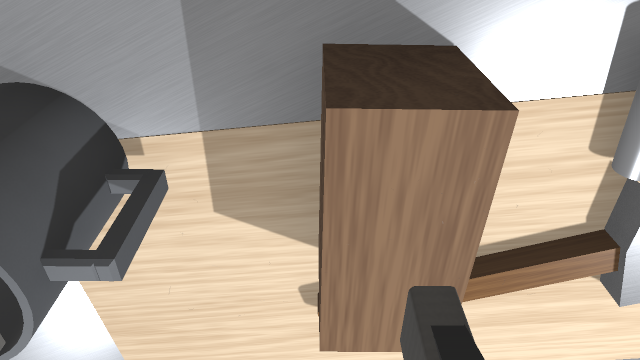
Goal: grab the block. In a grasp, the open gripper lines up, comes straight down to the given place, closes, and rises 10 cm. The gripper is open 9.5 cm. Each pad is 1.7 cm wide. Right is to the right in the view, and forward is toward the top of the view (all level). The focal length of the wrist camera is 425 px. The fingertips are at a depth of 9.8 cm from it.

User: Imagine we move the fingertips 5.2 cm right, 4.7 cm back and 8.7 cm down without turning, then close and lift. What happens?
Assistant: It's held firmly, and lifts cleanly.

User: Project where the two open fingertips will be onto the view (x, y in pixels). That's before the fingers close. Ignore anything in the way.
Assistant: [267, 228] and [472, 228]
